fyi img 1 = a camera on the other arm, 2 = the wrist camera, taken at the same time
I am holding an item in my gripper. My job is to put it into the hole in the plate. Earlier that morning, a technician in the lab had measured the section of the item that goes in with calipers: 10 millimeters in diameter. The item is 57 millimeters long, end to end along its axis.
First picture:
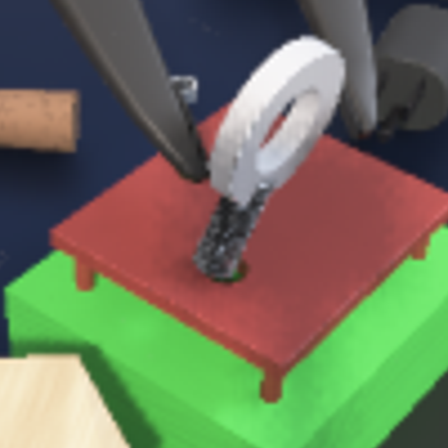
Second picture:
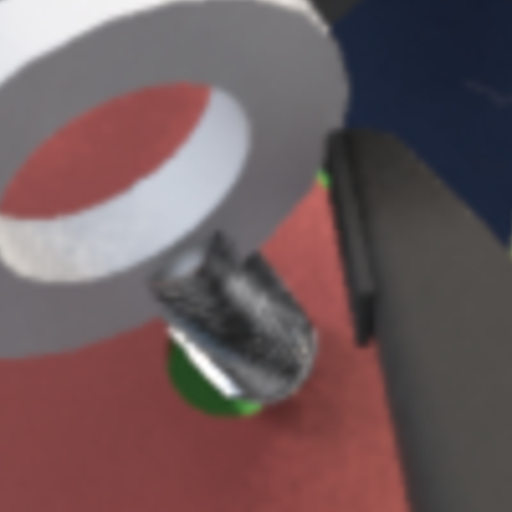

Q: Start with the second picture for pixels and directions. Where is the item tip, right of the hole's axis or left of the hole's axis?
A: Right
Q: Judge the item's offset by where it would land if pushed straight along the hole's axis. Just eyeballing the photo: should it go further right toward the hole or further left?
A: It should go further left.
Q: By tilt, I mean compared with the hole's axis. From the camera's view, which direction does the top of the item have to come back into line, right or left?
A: Right
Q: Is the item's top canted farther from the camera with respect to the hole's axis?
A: No
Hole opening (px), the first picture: (225, 268)
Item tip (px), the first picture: (212, 266)
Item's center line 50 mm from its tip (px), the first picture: (299, 76)
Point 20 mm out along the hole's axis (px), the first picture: (230, 200)
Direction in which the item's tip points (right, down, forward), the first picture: [-0.35, 0.79, 0.51]
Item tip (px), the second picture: (264, 350)
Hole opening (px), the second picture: (224, 358)
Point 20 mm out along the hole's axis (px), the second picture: (234, 258)
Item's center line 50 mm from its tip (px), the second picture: (49, 81)
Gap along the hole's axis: 1.8 mm
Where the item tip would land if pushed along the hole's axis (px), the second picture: (263, 359)
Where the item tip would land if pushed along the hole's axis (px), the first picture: (211, 272)
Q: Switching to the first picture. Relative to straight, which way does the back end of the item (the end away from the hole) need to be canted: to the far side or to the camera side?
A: Camera side
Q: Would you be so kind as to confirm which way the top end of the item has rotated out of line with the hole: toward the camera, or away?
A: Away
